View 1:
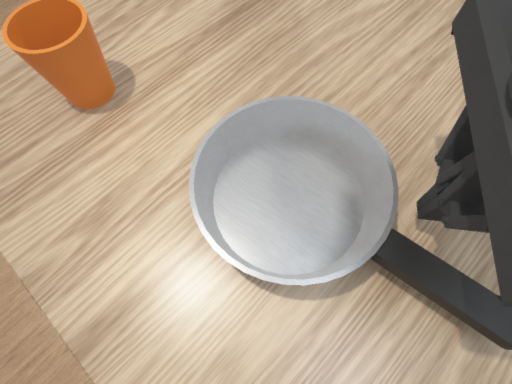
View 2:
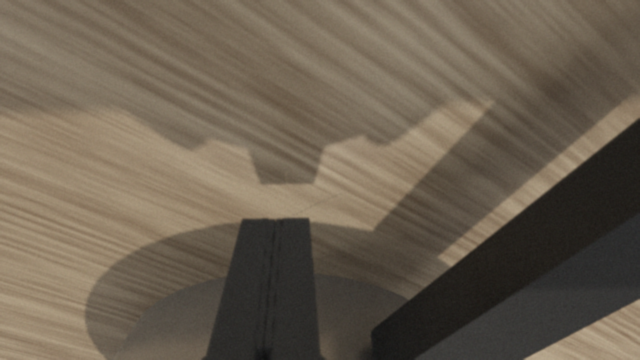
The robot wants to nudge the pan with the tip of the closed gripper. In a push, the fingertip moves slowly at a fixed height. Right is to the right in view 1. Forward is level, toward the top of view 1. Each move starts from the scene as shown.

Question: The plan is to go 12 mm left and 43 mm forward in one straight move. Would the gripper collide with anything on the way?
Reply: No.

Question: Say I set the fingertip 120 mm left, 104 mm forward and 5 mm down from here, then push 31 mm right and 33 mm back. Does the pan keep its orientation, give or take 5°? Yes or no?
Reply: No

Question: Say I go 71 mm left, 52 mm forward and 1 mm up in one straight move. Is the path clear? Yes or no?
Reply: No

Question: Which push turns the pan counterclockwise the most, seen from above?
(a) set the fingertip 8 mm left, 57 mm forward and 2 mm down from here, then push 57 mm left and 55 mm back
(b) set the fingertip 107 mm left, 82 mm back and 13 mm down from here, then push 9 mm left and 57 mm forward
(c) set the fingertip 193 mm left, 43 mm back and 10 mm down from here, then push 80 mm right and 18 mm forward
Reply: (c)

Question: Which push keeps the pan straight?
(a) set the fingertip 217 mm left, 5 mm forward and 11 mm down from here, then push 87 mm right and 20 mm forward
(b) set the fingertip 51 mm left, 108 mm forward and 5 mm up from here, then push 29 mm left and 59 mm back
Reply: (b)

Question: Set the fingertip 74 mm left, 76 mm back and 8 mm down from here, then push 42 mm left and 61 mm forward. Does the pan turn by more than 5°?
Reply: Yes.
